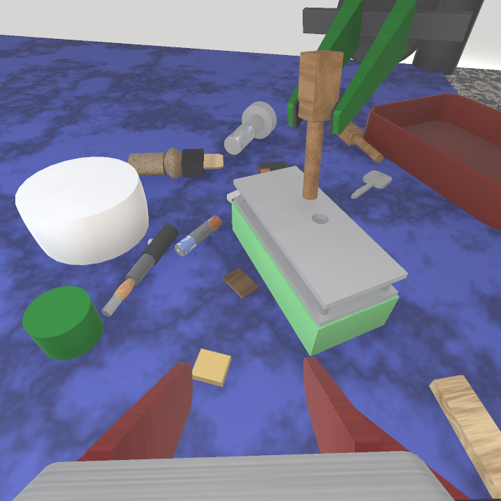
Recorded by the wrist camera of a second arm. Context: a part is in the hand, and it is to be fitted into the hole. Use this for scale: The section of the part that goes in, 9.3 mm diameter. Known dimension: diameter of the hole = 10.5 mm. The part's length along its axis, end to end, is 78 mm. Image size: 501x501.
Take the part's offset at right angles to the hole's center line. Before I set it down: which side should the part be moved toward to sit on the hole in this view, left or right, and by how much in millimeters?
Right, 9.0 millimeters
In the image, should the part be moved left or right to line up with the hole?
Right
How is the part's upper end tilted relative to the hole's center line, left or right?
left
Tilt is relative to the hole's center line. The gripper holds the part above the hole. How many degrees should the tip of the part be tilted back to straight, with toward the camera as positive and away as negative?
-8°
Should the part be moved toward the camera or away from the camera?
toward the camera
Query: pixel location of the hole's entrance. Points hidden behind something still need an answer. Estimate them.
[320, 218]
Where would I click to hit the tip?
[309, 196]
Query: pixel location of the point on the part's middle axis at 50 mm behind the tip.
[316, 113]
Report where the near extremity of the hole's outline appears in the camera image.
[319, 223]
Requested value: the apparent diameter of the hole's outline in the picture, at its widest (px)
17 px
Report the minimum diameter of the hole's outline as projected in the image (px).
10 px
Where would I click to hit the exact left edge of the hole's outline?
[311, 217]
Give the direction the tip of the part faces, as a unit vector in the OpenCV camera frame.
[0.03, 0.81, 0.58]
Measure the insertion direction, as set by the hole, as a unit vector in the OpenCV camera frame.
[-0.02, 0.71, 0.70]
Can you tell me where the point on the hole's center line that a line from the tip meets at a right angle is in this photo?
[322, 208]
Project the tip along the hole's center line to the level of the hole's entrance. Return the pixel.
[308, 206]
